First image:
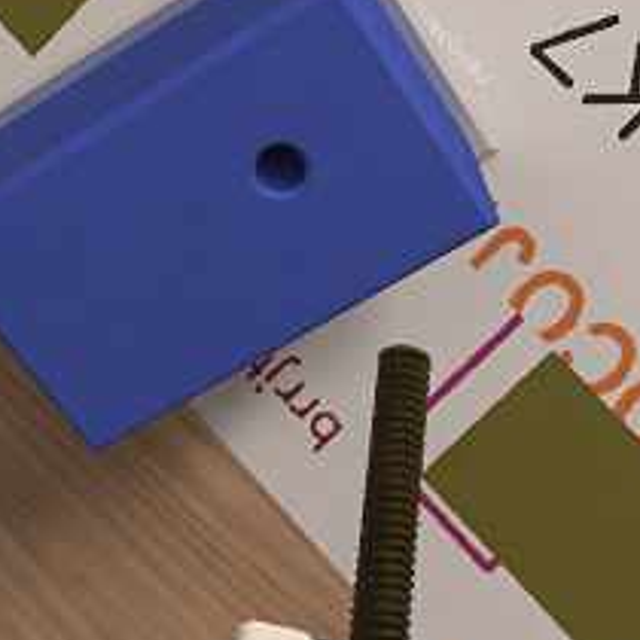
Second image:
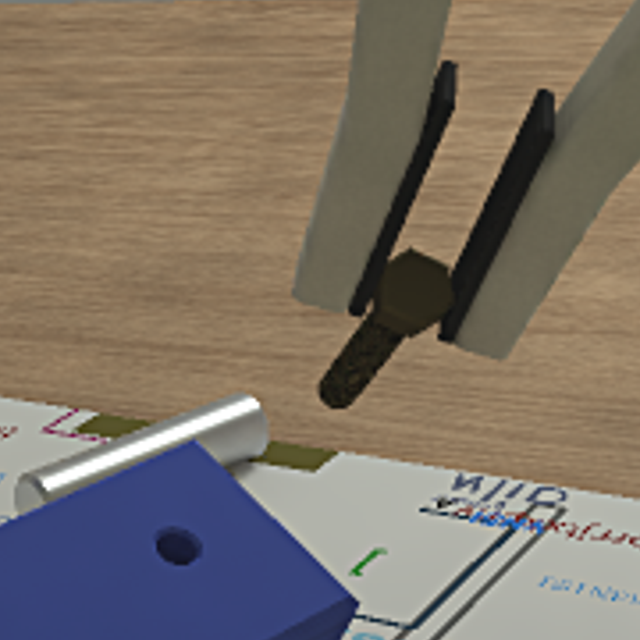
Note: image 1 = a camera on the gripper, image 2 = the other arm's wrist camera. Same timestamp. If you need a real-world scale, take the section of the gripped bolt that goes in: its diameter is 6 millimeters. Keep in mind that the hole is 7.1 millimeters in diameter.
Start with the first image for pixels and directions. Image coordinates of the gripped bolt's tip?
(405, 357)

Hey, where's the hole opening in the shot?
(280, 170)

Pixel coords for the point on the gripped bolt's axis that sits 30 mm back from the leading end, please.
(380, 626)

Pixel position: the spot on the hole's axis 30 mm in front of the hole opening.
(285, 272)

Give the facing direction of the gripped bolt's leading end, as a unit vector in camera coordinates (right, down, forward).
[0.15, -0.78, 0.61]

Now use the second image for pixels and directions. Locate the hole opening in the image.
(178, 546)

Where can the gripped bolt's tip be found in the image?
(336, 391)

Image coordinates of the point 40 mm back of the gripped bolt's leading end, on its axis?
(409, 295)

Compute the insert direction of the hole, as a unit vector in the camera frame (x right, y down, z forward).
[-0.20, 0.64, 0.74]

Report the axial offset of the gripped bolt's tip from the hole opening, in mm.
41 mm

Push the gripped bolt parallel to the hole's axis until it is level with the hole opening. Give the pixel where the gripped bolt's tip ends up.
(256, 572)

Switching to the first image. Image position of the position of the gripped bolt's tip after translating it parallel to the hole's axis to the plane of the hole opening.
(374, 202)

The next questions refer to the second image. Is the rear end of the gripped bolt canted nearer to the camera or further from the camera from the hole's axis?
nearer
